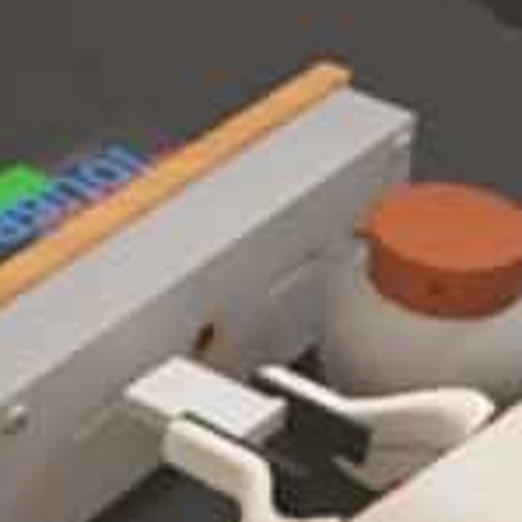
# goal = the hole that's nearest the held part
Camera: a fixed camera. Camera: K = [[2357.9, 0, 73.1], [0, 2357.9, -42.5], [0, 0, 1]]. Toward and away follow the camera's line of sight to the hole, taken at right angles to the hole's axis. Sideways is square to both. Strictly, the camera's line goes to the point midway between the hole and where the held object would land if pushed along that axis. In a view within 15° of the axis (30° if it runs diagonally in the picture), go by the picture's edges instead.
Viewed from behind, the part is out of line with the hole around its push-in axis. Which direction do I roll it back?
Counterclockwise

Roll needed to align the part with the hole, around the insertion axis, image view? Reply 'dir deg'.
ccw 7

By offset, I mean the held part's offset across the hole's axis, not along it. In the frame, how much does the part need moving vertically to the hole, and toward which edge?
8 mm, toward the bottom edge

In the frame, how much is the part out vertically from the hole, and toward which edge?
8 mm, toward the top edge

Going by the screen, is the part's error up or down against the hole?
The error is up on the screen.
